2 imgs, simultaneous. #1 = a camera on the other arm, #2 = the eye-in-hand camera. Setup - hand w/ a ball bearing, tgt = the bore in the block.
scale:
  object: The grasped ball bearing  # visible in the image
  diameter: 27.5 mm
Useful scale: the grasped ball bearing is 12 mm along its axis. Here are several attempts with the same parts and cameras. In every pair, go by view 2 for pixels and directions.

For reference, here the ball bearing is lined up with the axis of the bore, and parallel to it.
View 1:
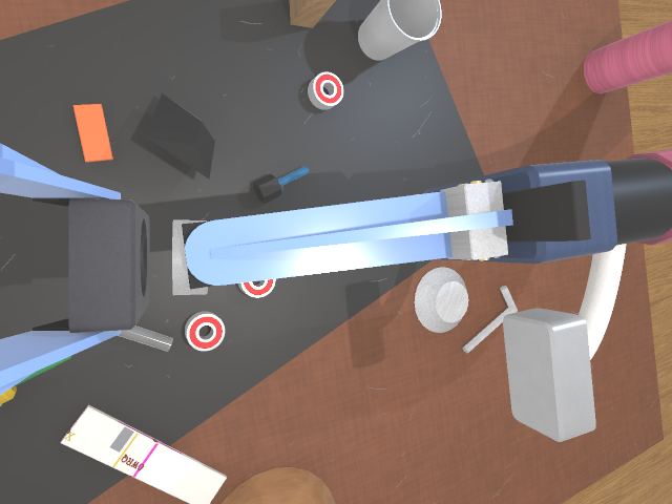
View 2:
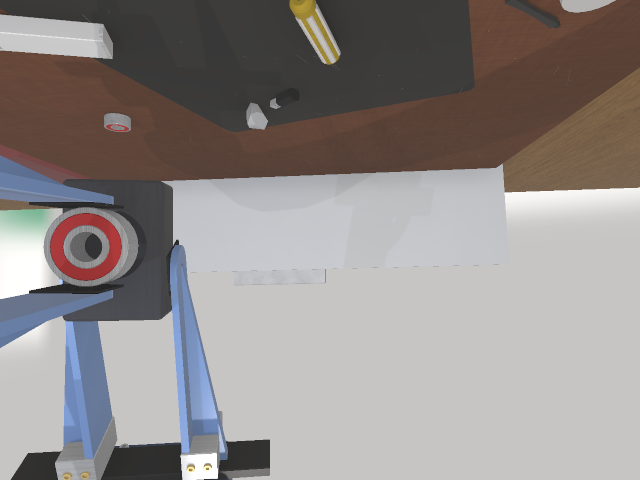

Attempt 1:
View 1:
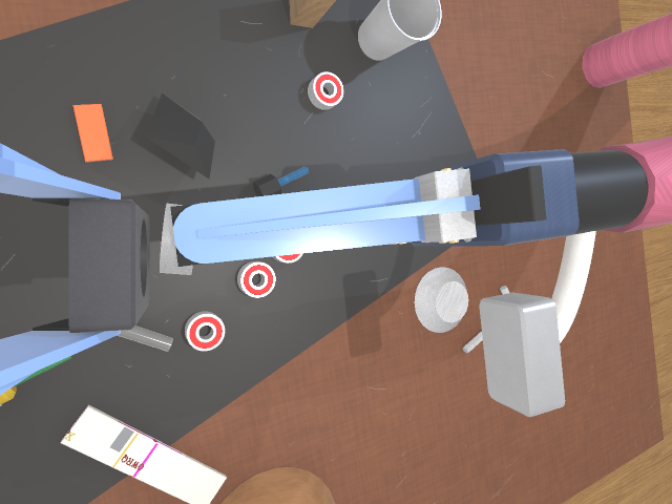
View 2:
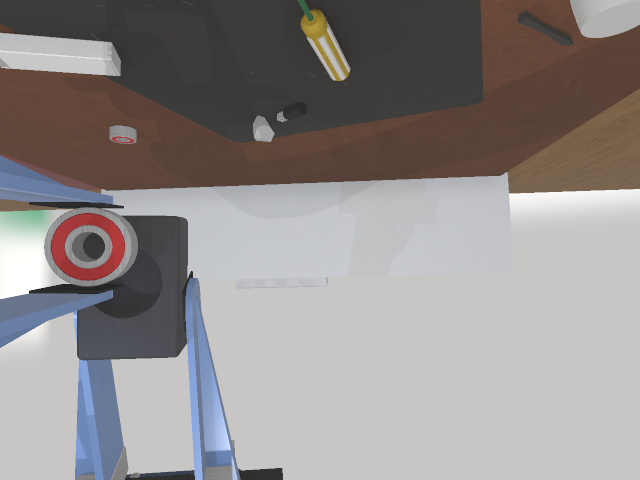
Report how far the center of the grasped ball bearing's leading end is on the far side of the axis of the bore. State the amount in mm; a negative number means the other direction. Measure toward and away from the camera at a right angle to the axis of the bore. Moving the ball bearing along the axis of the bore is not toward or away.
4

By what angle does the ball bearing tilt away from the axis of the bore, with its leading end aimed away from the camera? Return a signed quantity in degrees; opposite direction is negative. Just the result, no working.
6

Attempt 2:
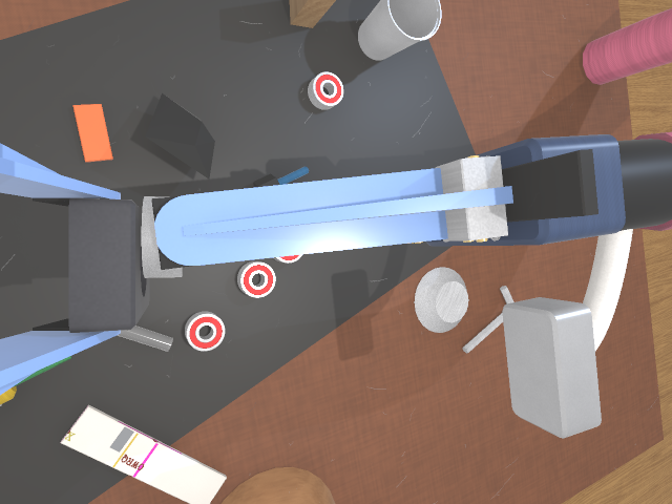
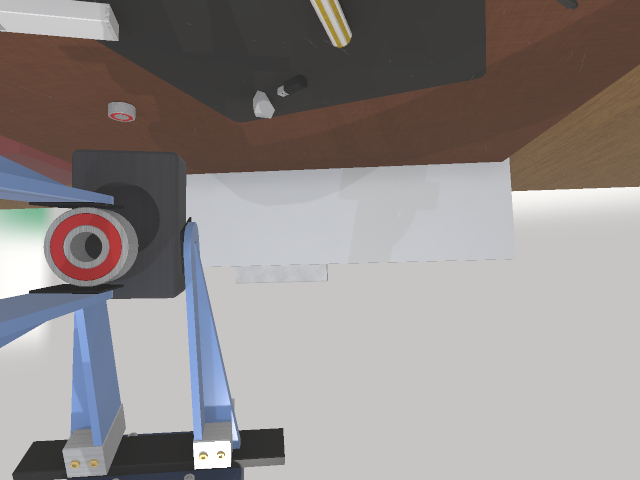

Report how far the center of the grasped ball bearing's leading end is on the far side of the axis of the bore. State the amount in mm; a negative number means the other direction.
7

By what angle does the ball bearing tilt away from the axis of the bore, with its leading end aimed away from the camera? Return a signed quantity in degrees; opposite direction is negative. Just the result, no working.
0

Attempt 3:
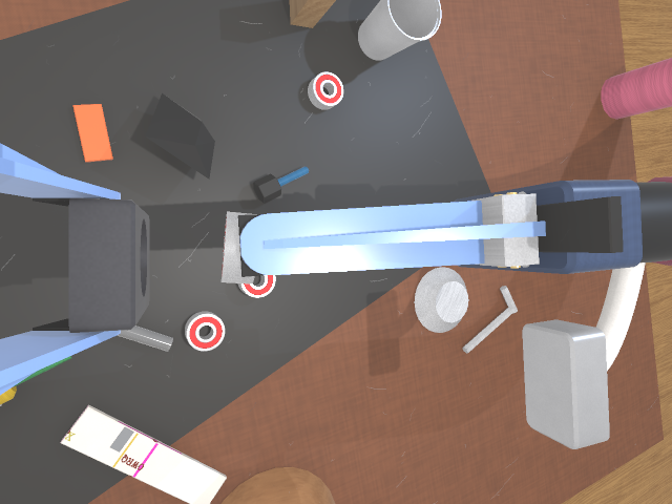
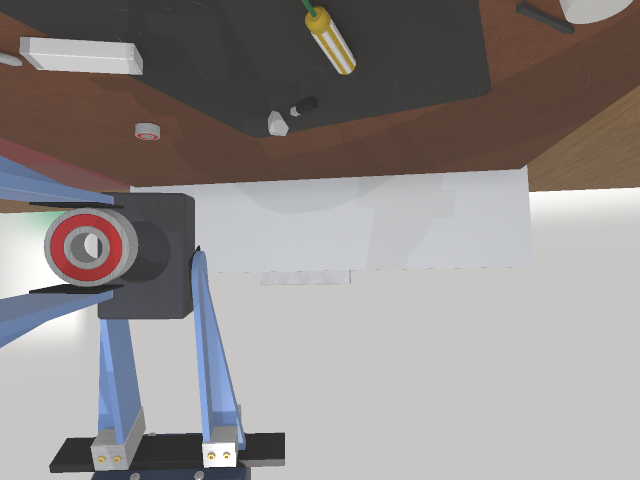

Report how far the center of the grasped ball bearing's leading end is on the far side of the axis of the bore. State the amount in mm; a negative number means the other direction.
4

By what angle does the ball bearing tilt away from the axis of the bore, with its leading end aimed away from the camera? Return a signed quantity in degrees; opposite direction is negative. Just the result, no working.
4

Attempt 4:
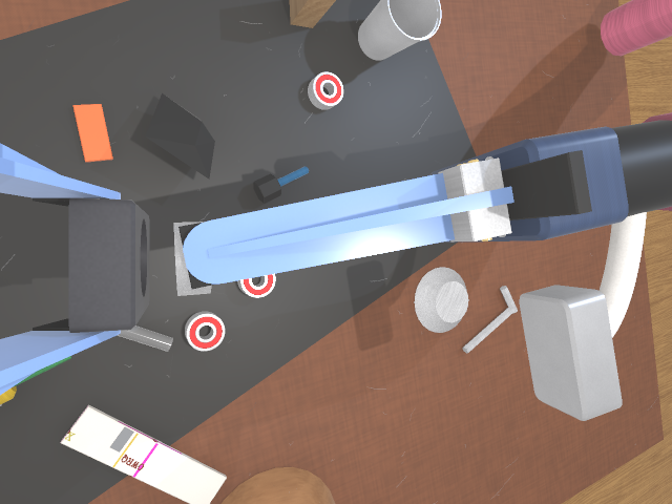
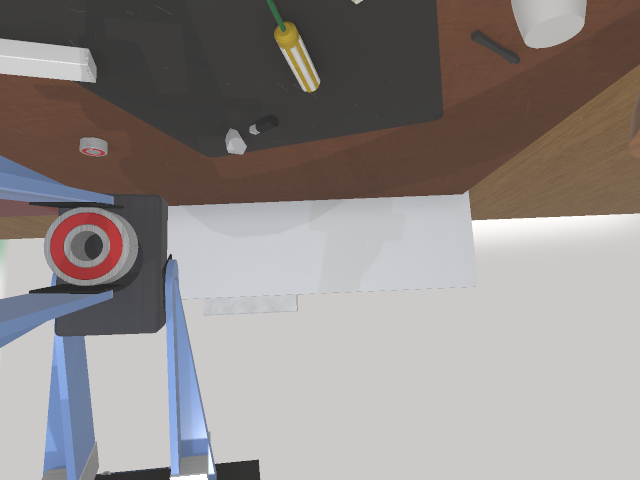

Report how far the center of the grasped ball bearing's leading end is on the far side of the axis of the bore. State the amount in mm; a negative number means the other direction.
0

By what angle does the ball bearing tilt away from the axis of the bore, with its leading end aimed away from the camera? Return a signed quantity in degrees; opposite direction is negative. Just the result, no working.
-3
